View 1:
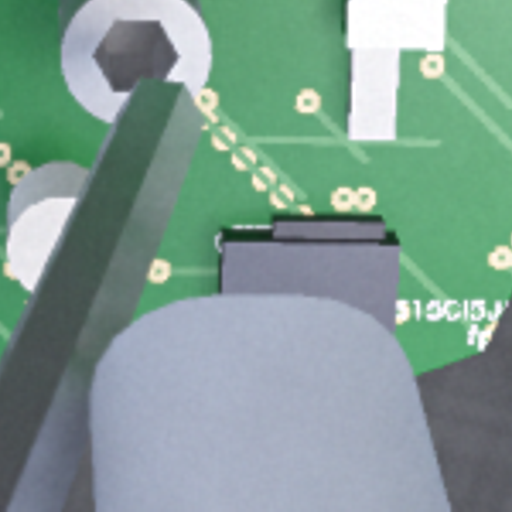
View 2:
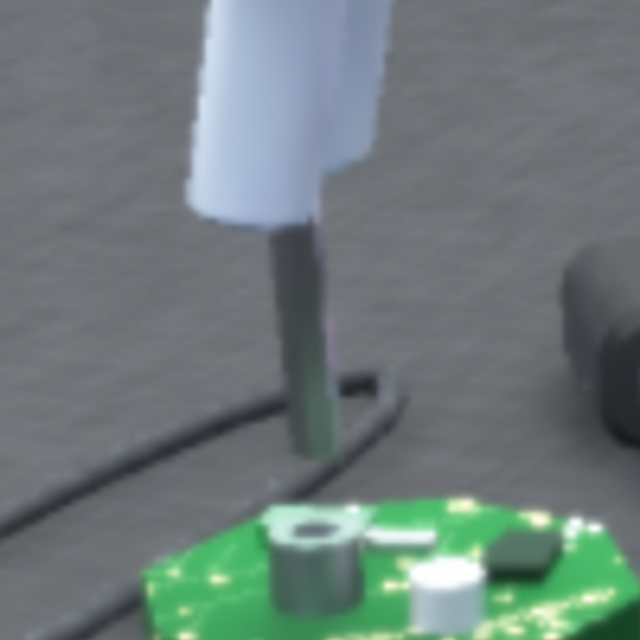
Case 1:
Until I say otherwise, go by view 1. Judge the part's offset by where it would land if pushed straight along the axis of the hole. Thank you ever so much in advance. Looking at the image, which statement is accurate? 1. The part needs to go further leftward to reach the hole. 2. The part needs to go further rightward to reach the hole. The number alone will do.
1
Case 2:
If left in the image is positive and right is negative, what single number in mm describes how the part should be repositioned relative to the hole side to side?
+1 mm
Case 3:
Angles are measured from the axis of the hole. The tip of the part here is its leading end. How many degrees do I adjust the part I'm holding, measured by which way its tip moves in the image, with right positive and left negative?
-14.5°
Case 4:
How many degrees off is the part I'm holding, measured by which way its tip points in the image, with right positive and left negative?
14.5°
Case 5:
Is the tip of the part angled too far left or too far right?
Too far right
